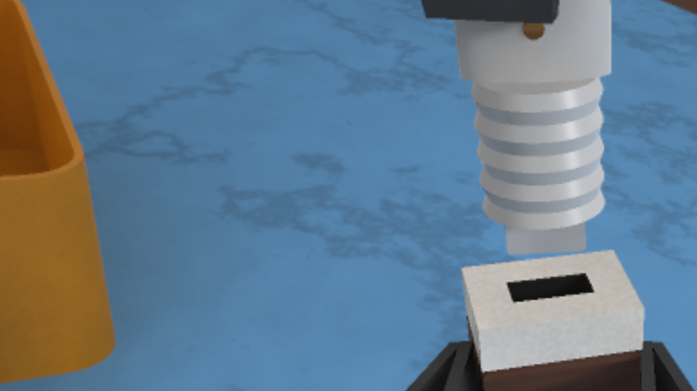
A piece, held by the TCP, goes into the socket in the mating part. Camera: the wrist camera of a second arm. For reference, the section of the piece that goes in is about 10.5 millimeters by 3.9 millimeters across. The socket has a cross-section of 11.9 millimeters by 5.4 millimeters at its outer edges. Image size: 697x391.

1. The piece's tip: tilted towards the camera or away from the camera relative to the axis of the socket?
Towards

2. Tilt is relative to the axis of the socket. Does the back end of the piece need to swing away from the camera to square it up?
No

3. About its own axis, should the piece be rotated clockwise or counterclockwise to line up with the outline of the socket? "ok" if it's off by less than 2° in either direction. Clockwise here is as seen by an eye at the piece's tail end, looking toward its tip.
Counterclockwise

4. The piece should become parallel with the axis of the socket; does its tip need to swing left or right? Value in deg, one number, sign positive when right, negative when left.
-1

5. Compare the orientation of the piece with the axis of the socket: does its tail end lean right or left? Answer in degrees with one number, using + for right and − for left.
-1

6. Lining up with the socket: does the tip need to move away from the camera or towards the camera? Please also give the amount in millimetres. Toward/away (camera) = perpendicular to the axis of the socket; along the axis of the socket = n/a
8 mm away

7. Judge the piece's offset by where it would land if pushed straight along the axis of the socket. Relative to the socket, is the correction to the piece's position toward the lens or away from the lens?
Away from the lens

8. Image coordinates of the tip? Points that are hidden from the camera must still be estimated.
(546, 246)

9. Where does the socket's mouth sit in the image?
(550, 287)

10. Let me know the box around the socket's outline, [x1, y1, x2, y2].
[507, 273, 593, 301]

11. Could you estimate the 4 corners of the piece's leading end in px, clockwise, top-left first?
(509, 242), (582, 238), (584, 251), (509, 254)

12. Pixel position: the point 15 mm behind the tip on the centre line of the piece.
(540, 137)

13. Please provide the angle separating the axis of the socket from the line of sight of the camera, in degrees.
59

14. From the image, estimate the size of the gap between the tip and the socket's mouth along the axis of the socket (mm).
11

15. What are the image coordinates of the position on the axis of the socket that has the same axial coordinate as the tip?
(548, 219)

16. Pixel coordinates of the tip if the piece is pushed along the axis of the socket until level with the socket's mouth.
(548, 316)
